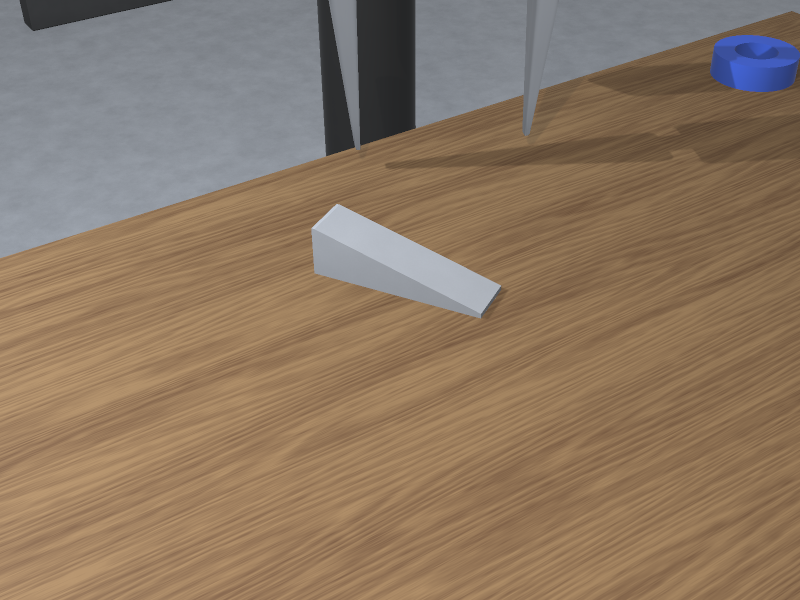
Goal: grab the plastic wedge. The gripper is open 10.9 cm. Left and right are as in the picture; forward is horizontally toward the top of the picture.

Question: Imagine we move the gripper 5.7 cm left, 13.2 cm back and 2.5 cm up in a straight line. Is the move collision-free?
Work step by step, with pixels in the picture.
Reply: Path of the gripper's tip: (442, 140) to (345, 212)
Height above the table: 1.5 cm to 4.0 cm
Nothing is in the way.
Answer: Yes.
